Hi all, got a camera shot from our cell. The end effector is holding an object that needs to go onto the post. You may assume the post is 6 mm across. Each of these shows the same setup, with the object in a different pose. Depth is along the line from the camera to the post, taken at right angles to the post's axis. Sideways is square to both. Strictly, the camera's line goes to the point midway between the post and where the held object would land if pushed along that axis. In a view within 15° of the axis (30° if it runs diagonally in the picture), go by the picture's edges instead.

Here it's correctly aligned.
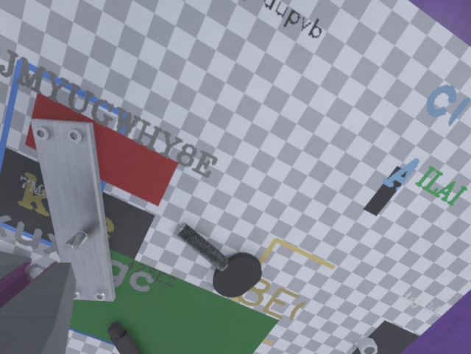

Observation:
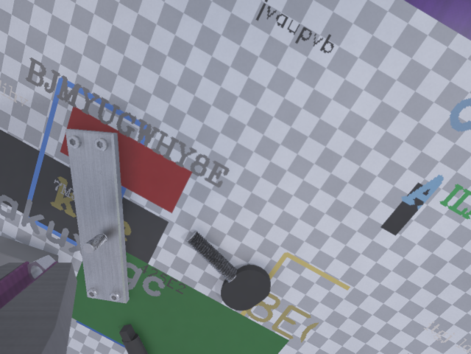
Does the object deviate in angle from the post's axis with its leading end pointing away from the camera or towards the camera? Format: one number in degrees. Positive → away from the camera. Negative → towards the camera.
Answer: -4
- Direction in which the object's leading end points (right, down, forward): [0.25, -0.19, 0.95]

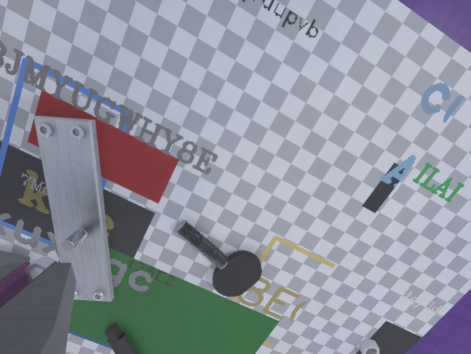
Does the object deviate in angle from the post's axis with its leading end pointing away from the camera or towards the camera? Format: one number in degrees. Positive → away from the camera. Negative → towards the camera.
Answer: -1
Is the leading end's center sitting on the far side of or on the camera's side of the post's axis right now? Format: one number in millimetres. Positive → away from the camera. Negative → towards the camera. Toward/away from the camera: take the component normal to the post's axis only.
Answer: 1.3
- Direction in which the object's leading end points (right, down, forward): [0.00, -0.32, 0.95]

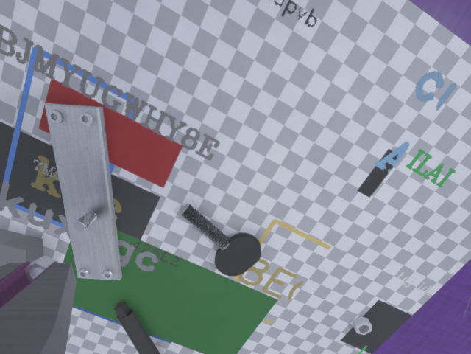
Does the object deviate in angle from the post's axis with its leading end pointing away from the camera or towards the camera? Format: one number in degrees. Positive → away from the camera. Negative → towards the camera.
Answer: 0
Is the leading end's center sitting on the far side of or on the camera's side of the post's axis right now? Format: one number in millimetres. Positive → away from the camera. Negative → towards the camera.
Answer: 4.2
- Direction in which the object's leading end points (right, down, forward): [0.00, -0.32, 0.95]

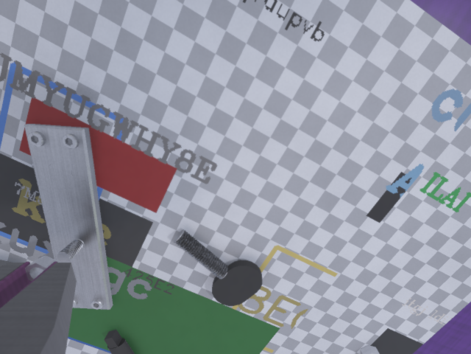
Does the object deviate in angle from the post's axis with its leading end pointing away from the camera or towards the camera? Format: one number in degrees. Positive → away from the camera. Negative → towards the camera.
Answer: 0
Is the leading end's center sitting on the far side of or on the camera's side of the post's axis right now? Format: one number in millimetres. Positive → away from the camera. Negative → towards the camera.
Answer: -1.2
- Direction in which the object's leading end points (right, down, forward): [0.02, -0.31, 0.95]

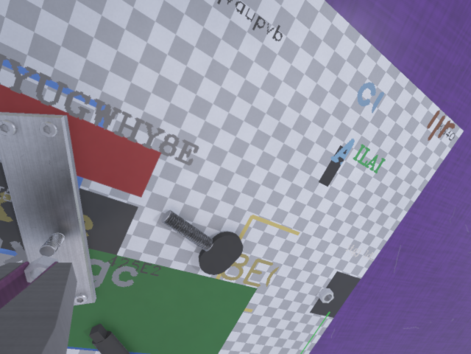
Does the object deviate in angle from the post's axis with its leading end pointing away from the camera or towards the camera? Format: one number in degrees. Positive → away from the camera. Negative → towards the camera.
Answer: 0
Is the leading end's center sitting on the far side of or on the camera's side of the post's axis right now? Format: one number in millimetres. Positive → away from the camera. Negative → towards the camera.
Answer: 1.1
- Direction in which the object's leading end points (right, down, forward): [-0.26, -0.32, 0.91]

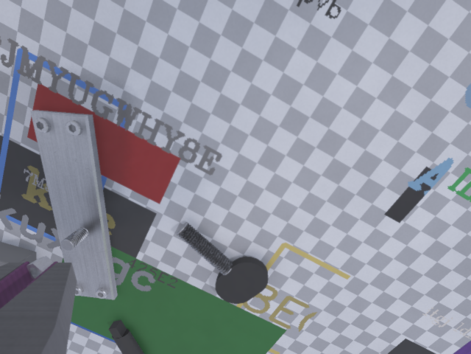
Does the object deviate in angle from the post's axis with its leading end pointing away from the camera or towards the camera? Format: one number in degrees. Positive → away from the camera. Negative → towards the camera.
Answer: -12
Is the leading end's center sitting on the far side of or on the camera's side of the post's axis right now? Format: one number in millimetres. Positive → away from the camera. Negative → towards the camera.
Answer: 2.3
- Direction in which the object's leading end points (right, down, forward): [0.31, -0.34, 0.89]
